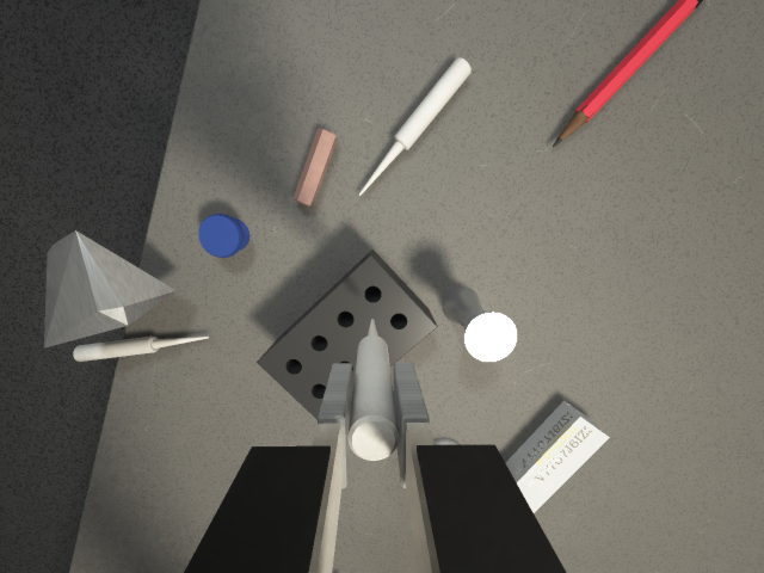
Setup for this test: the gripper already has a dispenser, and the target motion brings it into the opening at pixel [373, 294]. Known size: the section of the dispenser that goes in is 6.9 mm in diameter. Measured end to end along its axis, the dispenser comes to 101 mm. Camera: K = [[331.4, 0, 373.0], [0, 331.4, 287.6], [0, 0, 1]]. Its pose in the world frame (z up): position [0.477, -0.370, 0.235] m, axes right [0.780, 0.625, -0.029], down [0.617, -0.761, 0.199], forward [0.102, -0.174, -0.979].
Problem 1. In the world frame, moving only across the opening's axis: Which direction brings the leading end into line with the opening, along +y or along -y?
+y

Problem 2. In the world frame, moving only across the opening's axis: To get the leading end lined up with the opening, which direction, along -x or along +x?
-x

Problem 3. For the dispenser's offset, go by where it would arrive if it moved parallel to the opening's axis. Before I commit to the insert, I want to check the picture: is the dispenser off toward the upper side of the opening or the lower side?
It's off toward the lower side in the picture.

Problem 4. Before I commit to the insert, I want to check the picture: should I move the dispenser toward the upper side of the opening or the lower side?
Move it toward the upper side in the picture.

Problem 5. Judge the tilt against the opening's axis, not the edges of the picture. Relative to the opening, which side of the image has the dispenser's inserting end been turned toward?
Left

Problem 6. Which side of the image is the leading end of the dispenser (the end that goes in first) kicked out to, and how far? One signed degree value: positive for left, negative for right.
2°

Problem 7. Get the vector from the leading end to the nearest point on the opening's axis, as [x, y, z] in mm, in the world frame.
[-6.3, 7.1, 0.0]

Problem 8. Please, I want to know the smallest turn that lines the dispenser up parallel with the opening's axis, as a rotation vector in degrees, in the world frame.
[2, -1, 0]
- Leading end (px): [372, 320]
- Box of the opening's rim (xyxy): [364, 286, 381, 302]
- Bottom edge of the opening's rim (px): [373, 302]
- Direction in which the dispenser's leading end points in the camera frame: [0.00, -0.19, 0.98]

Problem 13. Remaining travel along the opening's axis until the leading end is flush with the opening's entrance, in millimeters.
Hard to tell from nearly end-on: probably 12 to 32 mm. A side view would settle it.
